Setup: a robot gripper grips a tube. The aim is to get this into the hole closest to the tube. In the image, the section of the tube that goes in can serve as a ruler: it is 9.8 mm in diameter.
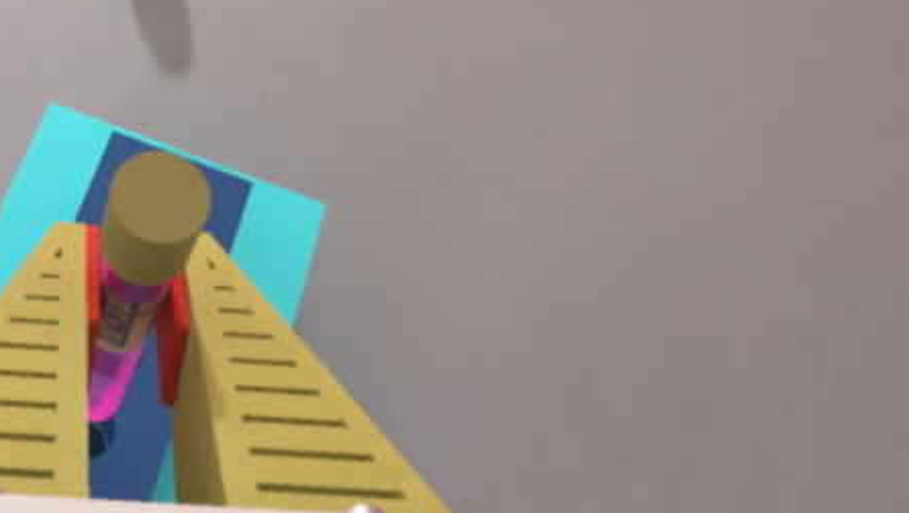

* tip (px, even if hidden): (94, 396)
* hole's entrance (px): (84, 426)
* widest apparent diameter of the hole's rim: 65 px
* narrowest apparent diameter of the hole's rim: 62 px
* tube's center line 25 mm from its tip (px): (107, 357)
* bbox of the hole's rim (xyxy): [53, 394, 115, 459]
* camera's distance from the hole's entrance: 23.1 cm
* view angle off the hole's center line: 14°

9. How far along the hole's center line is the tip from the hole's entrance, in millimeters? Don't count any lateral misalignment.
Hard to tell when looking along the axis: roughly 12 to 36 mm. A side view would settle it.
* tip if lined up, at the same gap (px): (98, 385)
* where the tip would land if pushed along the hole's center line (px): (81, 436)

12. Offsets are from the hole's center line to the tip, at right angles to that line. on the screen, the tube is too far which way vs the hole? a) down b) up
a
